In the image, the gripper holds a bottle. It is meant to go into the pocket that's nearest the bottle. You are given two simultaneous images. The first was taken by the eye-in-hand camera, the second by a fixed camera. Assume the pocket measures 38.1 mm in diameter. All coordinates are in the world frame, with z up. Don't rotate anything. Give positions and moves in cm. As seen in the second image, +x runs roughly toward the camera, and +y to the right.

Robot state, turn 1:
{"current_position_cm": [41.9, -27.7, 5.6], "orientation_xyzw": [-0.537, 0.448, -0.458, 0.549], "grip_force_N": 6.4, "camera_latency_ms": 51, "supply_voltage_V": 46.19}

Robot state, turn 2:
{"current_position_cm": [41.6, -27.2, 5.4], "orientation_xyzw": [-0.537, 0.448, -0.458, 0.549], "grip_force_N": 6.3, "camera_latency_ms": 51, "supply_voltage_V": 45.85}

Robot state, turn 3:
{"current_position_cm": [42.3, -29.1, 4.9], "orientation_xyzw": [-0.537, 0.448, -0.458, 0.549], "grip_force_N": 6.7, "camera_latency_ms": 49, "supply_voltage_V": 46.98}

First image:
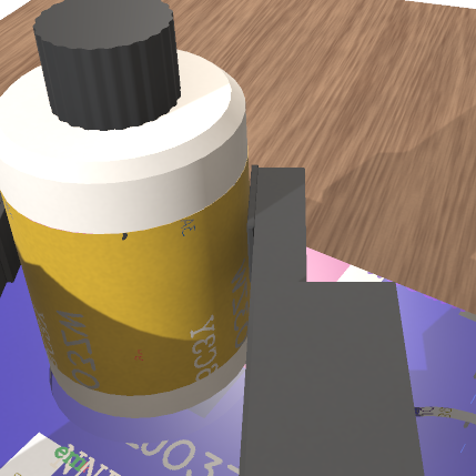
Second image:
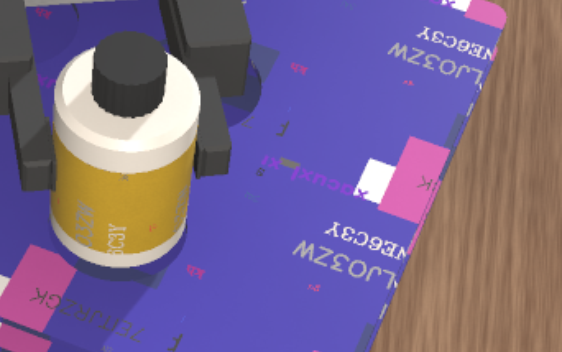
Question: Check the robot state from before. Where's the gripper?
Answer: [42.3, -29.1, 4.9]
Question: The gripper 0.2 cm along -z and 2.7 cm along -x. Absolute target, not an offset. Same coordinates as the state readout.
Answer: [39.6, -29.1, 4.7]
